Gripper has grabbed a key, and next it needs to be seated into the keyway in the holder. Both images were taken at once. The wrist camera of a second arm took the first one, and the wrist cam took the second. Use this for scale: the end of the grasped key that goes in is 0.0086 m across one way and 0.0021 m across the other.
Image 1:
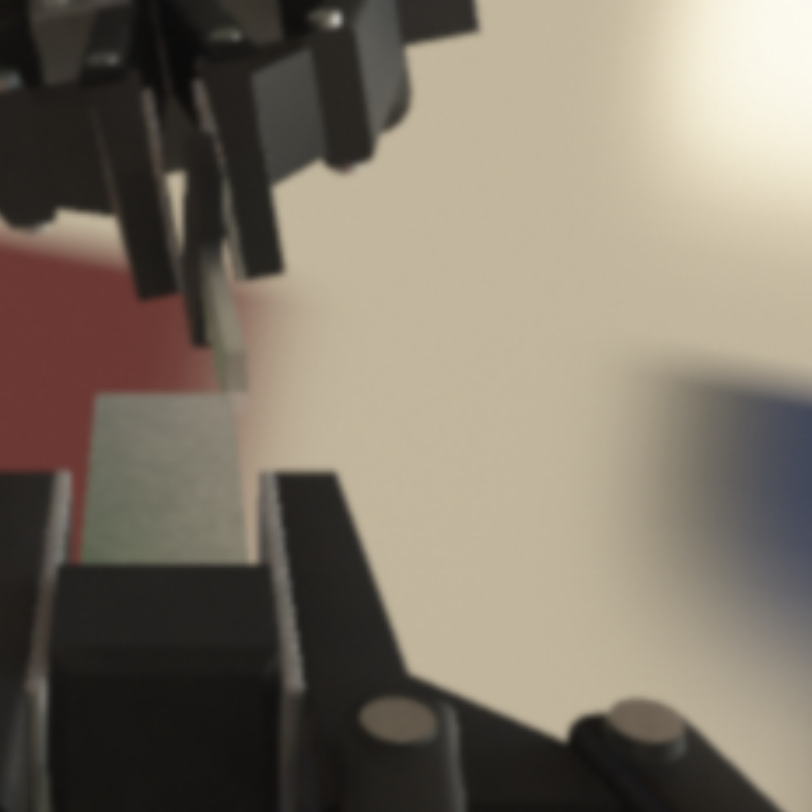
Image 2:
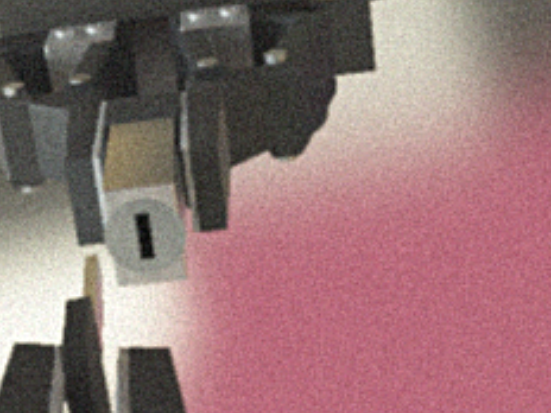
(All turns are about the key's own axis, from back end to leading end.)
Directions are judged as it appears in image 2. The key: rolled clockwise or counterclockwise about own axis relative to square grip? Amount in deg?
Counterclockwise, 11°
